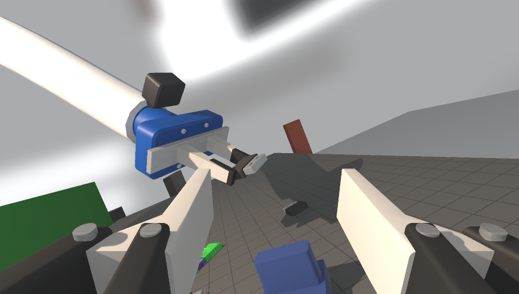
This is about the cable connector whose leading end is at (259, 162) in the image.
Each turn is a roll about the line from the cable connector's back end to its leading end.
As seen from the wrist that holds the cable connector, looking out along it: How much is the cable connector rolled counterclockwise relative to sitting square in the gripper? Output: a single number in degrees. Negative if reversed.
-12.1
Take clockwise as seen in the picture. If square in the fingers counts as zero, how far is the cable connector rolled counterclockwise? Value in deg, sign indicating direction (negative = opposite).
12.1
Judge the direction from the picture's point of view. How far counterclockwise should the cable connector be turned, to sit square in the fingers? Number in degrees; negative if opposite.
-12.1
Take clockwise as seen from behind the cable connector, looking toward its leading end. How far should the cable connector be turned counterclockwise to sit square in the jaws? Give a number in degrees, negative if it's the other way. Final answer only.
12.1
